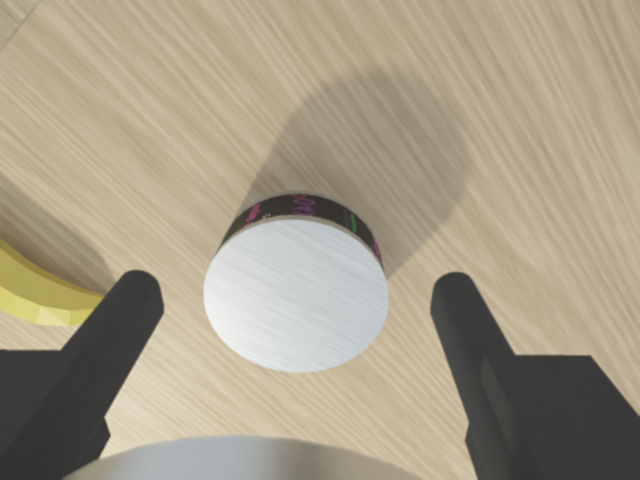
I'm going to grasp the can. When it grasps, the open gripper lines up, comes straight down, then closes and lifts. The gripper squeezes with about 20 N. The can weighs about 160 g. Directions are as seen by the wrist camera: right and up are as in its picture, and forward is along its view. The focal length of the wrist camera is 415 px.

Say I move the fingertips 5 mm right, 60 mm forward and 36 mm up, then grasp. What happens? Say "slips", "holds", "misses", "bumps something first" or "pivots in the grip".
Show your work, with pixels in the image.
Open fingertips: (221, 203) and (407, 203)
Their height above the table: 9 mm
Way in: clear.
The fingers overlap it by 26 mm from their tips.
They meet a corner or a slope.
That's too steep for friction to hold.
Answer: slips

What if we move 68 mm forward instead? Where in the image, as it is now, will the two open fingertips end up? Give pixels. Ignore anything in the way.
(214, 277) and (394, 278)

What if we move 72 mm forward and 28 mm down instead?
(216, 333) and (392, 334)

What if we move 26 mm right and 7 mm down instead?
(241, 317) and (511, 319)
